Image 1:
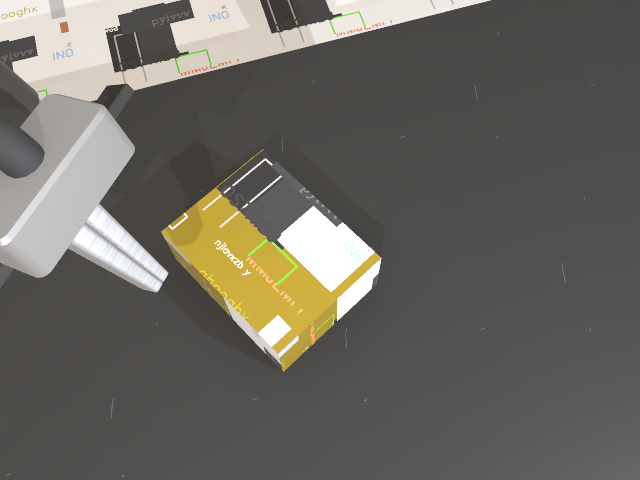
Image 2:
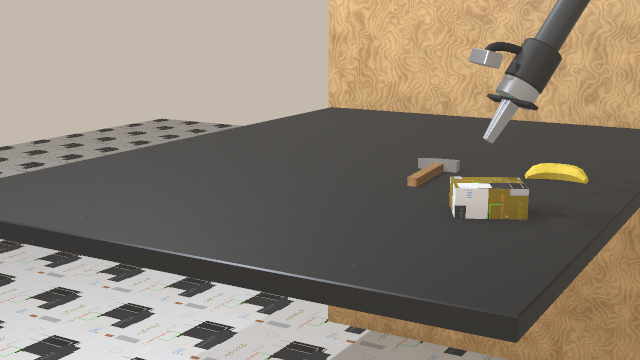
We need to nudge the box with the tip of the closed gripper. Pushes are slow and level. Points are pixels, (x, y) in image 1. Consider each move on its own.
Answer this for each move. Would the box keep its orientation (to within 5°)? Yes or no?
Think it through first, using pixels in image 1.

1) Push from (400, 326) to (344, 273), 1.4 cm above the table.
Center of mass: (272, 258)
Looking along the push, its line passes 2.9 cm right of the center of mass.
Pushing on the right turns it counterclockwise.
Answer: No

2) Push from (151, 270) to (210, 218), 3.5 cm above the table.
Center of mass: (272, 258)
Looking along the push, its line passes 4.5 cm left of the center of mass.
Pushing on the left turns it clockwise.
Answer: No

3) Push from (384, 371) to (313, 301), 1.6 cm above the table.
Center of mass: (272, 258)
Looking along the push, its line passes 0.1 cm right of the center of mass.
That leaves almost no lever to turn it.
Answer: Yes

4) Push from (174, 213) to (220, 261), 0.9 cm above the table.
Center of mass: (272, 258)
Looking along the push, its line passes 2.3 cm right of the center of mass.
Pushing on the right turns it counterclockwise.
Answer: No

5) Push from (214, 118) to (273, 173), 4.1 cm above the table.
Center of mass: (272, 258)
Looking along the push, its line passes 3.7 cm left of the center of mass.
Pushing on the left turns it clockwise.
Answer: No

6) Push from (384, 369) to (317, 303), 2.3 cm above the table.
Center of mass: (272, 258)
The line of the push goes through the center of mass.
That leaves almost no lever to turn it.
Answer: Yes
